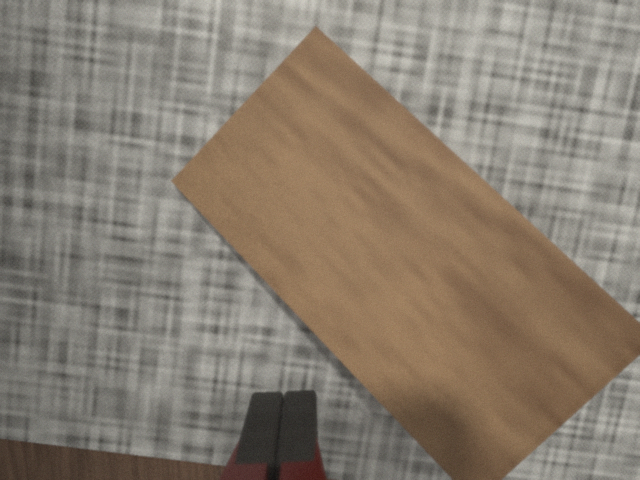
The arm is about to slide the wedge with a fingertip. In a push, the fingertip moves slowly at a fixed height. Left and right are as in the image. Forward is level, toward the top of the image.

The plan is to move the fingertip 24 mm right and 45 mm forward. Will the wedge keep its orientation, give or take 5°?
No.

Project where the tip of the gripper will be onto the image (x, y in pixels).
(372, 264)
